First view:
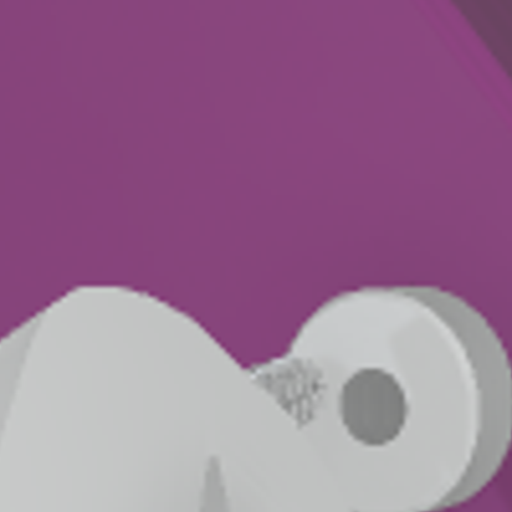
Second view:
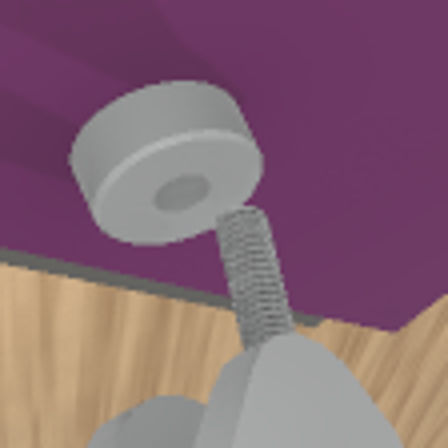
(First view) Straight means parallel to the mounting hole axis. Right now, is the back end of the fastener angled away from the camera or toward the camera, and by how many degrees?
Toward the camera, 10 degrees
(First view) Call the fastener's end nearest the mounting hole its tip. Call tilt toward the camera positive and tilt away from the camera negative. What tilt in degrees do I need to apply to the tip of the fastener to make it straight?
+10°
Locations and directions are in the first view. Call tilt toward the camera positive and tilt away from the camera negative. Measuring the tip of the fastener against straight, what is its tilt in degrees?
-10°
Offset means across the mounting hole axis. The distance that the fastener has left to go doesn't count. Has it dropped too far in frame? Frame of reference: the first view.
No
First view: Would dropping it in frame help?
Yes
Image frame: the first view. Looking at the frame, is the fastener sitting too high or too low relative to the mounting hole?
Too high
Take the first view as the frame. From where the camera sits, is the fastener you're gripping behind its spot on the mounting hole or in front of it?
Behind
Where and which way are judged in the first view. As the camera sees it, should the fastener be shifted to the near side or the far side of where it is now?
the near side
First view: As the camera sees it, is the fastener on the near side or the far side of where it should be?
the far side
